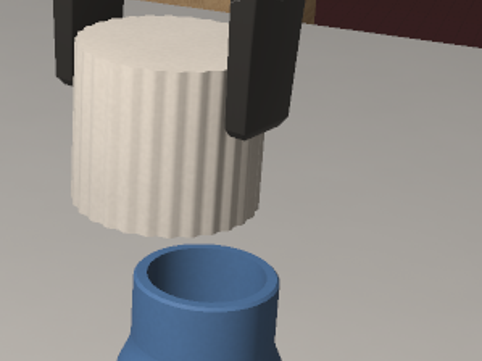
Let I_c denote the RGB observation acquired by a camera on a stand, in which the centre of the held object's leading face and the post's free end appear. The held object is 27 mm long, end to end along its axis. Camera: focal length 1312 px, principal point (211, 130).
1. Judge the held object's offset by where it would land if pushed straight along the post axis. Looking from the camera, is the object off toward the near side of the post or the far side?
Near side

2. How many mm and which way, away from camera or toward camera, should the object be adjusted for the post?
3.4 mm away from the camera.

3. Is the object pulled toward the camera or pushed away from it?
pulled

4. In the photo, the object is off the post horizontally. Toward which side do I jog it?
The right side
